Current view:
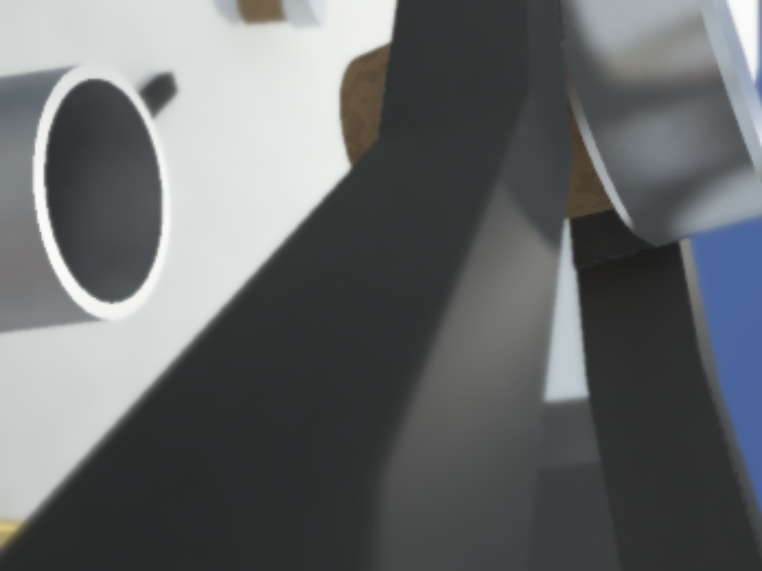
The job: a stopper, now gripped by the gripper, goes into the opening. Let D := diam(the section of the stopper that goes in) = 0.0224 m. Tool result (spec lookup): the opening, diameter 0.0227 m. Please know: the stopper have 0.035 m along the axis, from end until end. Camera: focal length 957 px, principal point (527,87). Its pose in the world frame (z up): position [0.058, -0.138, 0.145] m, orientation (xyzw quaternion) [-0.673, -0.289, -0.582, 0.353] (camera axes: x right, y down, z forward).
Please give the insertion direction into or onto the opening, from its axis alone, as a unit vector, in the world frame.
[0.00, 0.00, -1.00]

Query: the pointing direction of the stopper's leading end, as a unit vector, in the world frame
[0.25, 0.05, -0.97]

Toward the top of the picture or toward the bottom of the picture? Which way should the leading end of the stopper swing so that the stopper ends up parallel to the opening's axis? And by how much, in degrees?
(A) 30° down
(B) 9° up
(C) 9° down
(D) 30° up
B

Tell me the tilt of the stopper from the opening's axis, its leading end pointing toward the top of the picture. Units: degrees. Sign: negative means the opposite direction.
-9

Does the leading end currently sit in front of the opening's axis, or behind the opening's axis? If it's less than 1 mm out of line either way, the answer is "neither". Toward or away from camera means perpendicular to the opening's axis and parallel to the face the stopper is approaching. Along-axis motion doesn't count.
neither

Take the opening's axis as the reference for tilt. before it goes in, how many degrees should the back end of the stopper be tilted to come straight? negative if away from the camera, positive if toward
-11°
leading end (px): (393,151)
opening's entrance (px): (110,189)
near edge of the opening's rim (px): (45,198)
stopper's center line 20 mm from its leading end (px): (582,90)
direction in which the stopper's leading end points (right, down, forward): [-0.92, 0.30, 0.26]
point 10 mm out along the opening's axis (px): (205,176)
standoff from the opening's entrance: 29.2 mm
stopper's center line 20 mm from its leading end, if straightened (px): (594,123)
